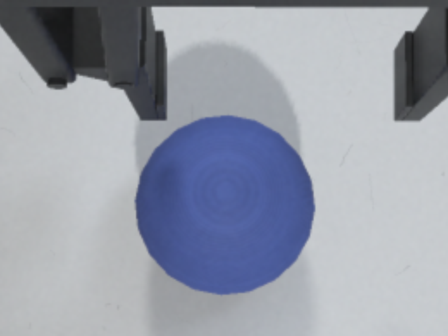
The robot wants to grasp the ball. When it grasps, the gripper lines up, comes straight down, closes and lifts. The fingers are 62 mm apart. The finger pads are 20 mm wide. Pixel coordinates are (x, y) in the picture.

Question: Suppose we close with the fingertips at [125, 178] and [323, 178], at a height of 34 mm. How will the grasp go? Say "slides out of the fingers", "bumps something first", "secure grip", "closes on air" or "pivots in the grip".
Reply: secure grip
